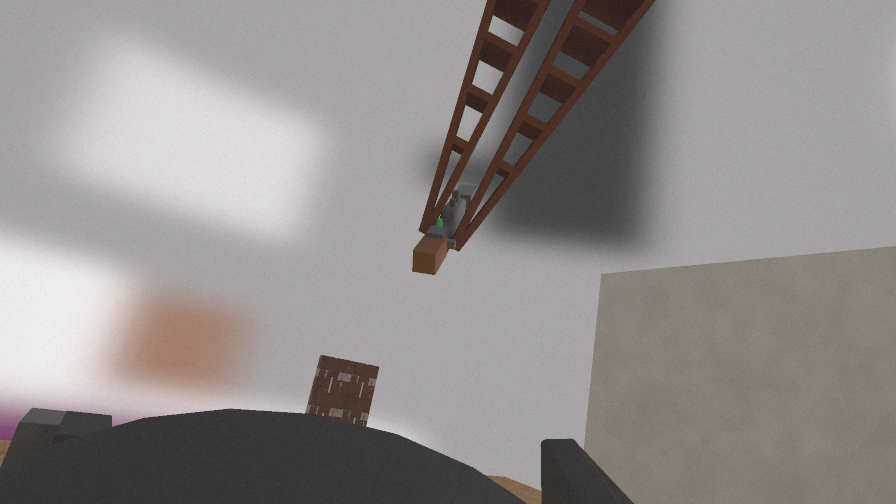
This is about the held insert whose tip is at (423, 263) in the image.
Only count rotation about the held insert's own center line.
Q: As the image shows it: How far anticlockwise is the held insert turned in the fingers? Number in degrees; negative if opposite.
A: 22
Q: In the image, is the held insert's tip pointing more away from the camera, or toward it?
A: toward
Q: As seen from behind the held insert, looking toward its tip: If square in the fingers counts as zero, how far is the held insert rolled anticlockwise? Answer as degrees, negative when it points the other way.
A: -22
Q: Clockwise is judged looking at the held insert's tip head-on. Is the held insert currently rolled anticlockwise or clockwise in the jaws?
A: anticlockwise
